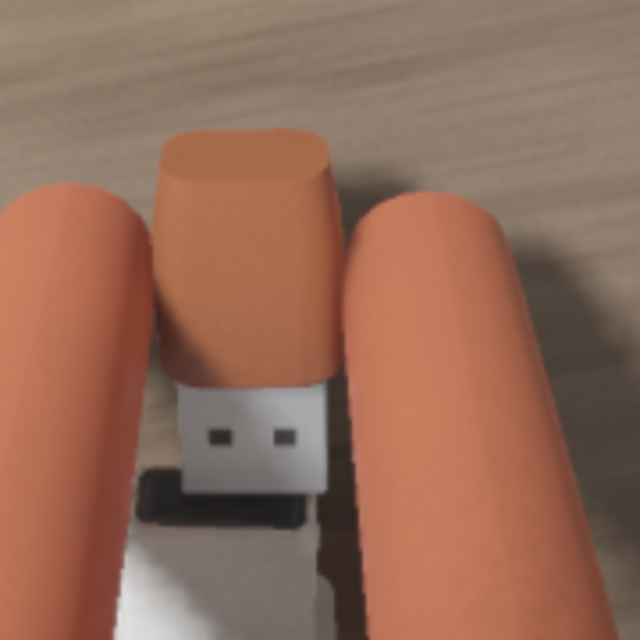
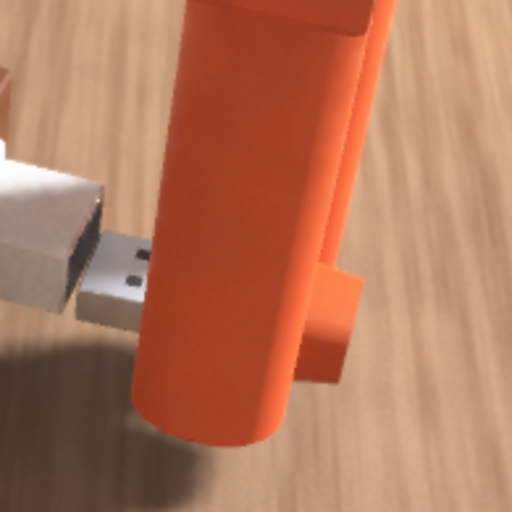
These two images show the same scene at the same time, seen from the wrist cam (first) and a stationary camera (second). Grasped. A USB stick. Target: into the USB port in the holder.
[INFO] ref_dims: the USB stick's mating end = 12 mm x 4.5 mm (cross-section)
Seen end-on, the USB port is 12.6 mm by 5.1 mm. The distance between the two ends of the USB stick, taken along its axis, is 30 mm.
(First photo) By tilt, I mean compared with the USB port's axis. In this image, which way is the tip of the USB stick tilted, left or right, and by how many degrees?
Right, 3 degrees

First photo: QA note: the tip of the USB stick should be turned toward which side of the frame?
Left

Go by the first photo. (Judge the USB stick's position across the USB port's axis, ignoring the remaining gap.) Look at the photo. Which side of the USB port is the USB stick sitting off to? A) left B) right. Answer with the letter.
B

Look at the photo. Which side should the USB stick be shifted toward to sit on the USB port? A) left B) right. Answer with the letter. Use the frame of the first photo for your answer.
A

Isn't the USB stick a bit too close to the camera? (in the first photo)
No
